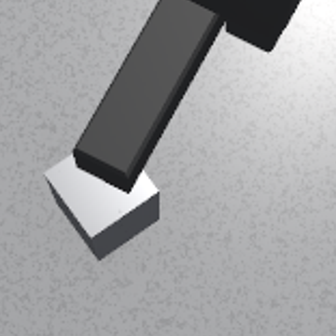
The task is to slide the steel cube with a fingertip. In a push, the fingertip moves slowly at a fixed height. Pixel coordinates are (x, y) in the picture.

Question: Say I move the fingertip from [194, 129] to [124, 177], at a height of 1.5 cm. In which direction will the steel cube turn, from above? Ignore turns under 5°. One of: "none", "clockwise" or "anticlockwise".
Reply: none
